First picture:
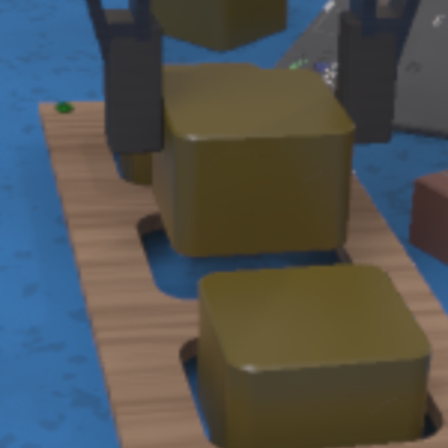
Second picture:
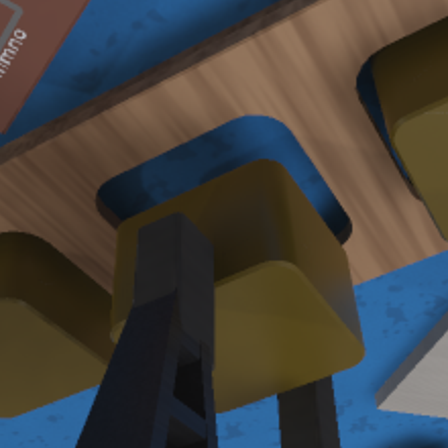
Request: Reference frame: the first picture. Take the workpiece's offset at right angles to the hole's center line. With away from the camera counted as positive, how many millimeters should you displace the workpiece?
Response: 1 mm
